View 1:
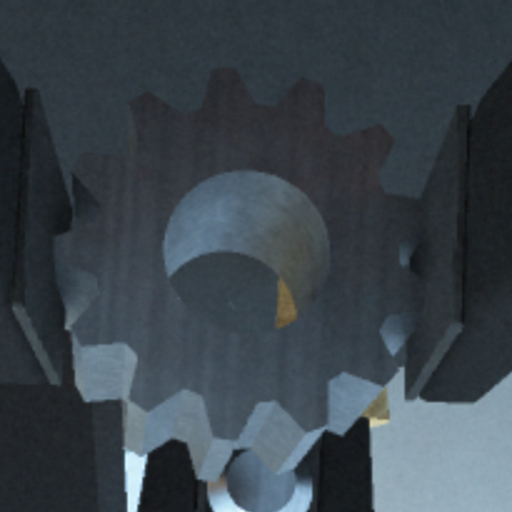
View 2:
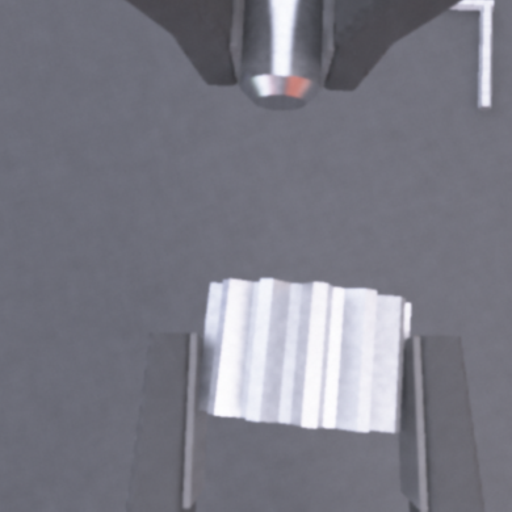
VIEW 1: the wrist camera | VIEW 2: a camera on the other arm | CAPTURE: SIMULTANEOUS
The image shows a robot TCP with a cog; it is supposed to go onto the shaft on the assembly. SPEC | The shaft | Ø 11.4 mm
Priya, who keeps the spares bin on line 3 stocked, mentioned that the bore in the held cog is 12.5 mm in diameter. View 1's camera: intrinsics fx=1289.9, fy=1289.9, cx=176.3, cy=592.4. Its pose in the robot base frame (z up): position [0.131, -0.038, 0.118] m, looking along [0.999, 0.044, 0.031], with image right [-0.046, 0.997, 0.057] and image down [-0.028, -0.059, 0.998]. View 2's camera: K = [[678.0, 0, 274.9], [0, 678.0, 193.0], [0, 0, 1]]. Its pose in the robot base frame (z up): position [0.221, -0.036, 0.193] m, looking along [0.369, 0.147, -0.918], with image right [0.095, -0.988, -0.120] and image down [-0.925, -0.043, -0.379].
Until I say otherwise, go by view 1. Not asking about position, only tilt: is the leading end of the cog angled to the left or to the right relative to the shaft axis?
Left
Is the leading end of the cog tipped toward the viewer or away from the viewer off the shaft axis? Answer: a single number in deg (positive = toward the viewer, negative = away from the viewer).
-4.5
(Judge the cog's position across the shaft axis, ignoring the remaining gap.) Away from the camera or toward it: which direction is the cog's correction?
Toward the camera.
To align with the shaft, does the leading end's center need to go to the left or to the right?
Right
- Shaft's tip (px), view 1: (261, 481)
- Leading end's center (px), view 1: (225, 320)
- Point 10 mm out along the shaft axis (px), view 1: (268, 454)
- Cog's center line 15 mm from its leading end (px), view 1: (244, 260)
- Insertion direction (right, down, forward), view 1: [-0.01, 0.18, 0.98]
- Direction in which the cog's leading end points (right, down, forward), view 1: [-0.06, 0.09, 0.99]
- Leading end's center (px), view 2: (309, 295)
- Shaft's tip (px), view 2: (279, 102)
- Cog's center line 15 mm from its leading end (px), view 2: (300, 404)
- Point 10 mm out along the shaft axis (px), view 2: (276, 172)
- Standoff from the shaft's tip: 26.3 mm
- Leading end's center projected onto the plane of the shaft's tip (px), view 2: (315, 118)
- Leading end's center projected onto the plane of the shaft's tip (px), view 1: (215, 415)
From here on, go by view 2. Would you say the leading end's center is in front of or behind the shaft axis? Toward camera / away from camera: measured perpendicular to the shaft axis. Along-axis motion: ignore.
Behind
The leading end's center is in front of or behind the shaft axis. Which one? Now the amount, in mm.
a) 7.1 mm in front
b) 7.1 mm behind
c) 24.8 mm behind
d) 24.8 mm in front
b
